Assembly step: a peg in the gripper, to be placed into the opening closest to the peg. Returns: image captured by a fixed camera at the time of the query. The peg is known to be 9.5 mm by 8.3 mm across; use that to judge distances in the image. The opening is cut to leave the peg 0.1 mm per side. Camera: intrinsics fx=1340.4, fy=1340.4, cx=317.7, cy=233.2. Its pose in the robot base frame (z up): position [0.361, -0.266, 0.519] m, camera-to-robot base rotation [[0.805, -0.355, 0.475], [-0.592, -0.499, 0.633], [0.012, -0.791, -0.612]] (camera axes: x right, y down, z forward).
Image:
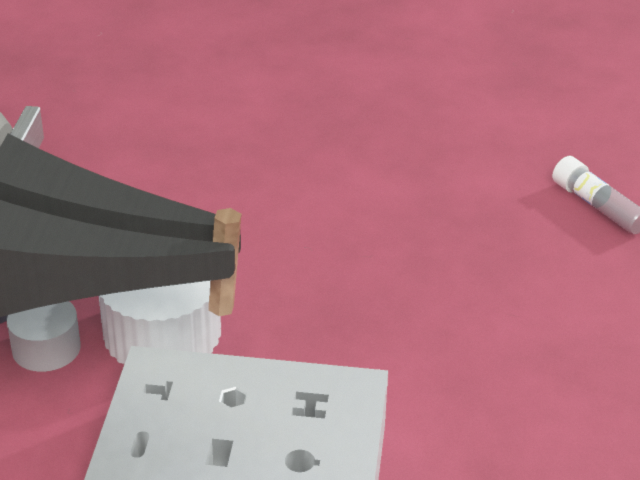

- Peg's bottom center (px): (221, 308)
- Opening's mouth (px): (233, 397)
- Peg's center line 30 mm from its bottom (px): (226, 239)
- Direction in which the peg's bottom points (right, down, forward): [-0.10, 0.81, 0.58]
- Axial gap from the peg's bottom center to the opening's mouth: 45.1 mm
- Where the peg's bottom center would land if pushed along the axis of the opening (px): (224, 400)
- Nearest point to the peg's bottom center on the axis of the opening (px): (229, 305)
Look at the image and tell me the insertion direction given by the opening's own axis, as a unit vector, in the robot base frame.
[0.00, 0.00, -1.00]
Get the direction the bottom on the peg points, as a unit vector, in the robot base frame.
[-0.09, 0.03, -1.00]
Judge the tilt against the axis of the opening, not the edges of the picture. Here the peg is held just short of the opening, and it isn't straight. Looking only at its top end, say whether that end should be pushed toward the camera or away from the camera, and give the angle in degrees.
Toward the camera, 2°
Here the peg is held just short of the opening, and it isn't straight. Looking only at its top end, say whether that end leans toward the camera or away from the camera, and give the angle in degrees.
Away from the camera, 2°
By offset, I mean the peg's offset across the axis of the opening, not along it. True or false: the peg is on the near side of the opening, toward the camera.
True
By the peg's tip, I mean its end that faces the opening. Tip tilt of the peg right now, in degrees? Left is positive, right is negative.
+5°
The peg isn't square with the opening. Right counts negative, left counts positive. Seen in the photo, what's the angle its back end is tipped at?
-5°
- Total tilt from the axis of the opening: 5 deg
